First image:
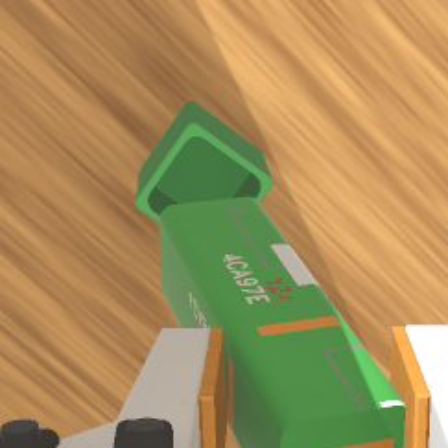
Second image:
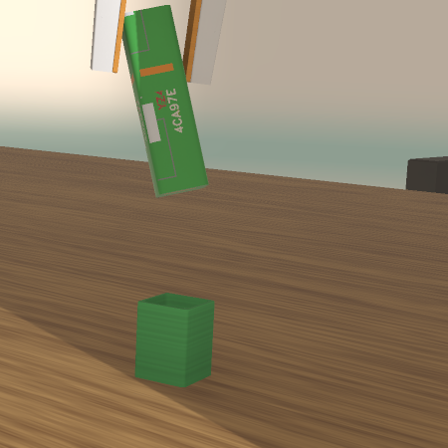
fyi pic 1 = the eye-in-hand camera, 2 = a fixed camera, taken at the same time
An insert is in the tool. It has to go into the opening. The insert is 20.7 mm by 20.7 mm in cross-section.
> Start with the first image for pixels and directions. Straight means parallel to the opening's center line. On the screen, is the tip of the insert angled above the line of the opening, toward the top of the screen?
Yes
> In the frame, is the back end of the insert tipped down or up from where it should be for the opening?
down
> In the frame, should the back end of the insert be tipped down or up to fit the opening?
up
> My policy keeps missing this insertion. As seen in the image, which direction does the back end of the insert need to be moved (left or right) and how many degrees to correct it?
Left, 13 degrees
